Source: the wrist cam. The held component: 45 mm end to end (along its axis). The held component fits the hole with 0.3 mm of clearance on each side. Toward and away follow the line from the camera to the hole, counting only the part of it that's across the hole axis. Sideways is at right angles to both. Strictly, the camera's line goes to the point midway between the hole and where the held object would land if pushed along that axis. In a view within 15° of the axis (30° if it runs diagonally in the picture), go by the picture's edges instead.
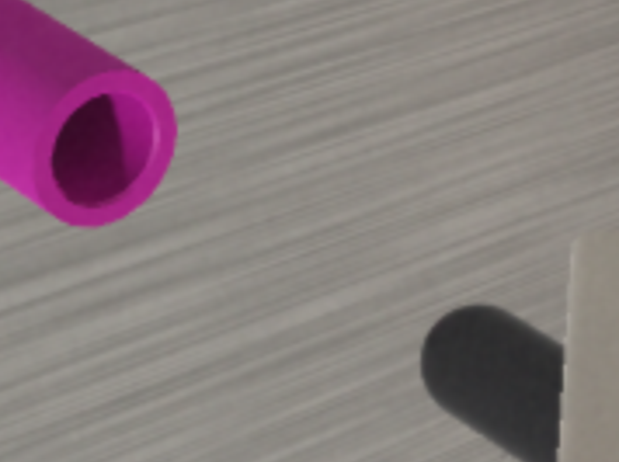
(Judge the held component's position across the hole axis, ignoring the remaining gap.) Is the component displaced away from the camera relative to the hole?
Yes
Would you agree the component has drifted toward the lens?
No
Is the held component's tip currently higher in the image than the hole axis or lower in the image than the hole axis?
Higher
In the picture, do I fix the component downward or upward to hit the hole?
Fix it downward in the picture.
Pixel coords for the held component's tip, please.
(441, 338)
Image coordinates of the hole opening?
(106, 149)
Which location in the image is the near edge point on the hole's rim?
(66, 124)
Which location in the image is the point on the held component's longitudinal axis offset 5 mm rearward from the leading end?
(501, 376)
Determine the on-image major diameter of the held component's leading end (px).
54
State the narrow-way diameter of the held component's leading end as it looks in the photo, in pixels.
35
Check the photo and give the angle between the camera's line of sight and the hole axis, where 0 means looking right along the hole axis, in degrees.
42
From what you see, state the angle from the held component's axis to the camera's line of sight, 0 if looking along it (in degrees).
50
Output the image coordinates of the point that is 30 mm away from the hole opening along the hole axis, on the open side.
(423, 357)
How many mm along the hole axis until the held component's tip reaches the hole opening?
29.5 mm
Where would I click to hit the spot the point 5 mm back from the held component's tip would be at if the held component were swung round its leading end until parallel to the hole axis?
(501, 377)
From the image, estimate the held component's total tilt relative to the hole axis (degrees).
0
